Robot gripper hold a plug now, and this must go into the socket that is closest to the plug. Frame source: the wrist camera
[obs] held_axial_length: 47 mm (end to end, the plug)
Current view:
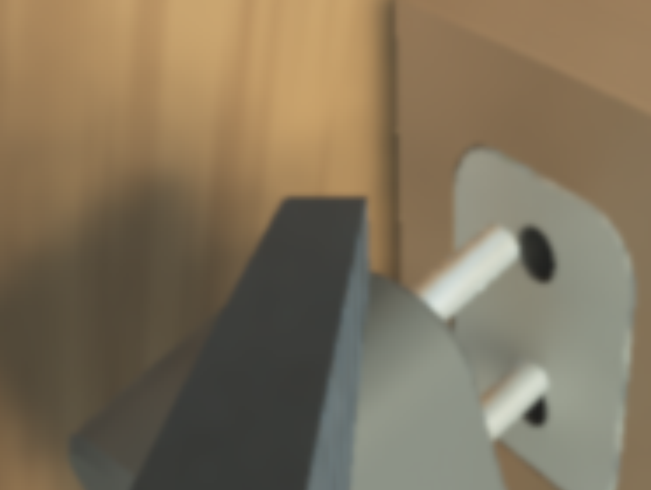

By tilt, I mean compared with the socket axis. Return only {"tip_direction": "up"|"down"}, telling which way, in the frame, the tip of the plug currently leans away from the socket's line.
{"tip_direction": "up"}
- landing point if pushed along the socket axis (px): (544, 299)
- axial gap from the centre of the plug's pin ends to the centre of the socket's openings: 3 mm
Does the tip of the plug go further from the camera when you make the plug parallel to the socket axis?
yes
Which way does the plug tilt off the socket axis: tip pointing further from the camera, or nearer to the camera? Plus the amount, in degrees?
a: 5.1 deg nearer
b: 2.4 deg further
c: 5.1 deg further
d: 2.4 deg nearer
d
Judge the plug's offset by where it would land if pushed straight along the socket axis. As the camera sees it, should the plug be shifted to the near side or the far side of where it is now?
the far side
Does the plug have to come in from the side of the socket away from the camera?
No
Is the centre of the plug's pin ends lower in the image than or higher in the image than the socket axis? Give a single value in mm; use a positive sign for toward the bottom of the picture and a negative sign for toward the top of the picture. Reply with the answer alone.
-3
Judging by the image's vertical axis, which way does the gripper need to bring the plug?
Down
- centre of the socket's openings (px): (532, 330)
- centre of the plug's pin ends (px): (521, 308)
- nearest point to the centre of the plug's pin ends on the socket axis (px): (509, 339)
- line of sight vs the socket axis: 57.1 deg
